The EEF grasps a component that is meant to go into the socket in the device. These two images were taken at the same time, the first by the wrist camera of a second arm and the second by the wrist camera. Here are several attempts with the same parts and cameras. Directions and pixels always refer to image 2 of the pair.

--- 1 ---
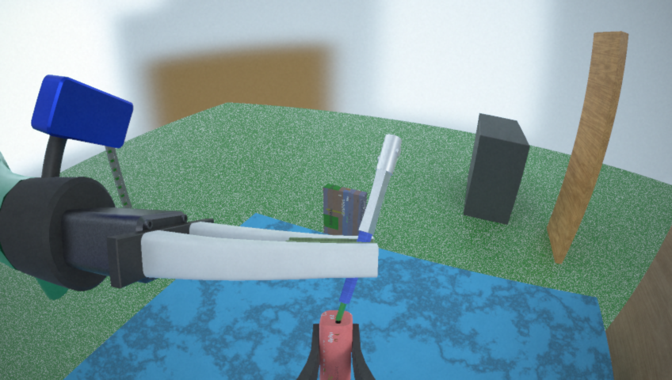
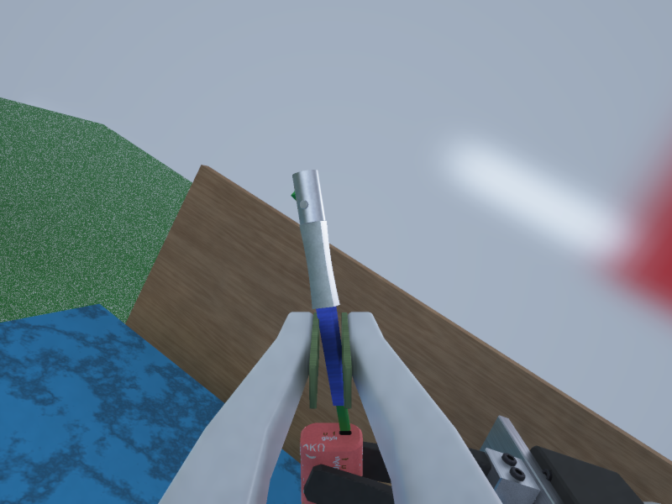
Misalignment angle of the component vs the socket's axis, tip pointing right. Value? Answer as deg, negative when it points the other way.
9.5
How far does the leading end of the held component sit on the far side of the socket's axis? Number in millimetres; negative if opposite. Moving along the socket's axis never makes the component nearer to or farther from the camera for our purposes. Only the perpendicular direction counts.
0.0
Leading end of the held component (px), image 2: (345, 430)

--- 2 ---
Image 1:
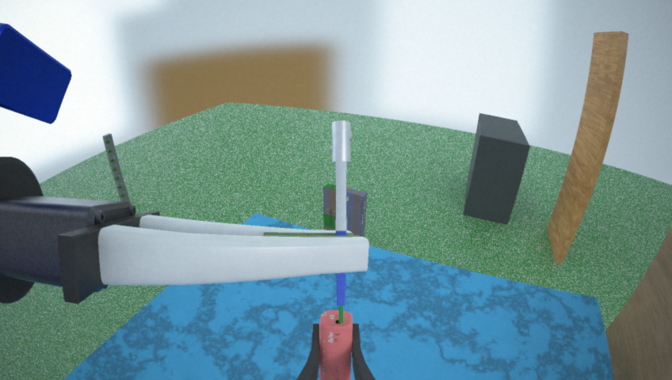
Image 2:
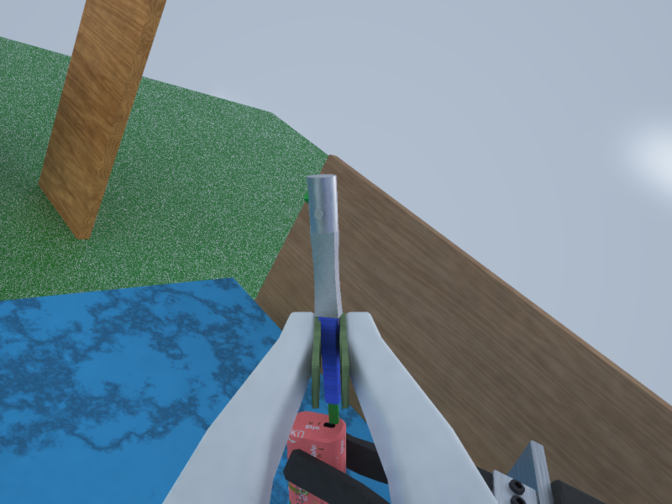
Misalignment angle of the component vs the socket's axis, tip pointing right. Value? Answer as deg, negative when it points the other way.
2.2
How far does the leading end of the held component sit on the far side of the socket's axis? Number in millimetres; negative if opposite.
0.8
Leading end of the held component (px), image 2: (334, 422)
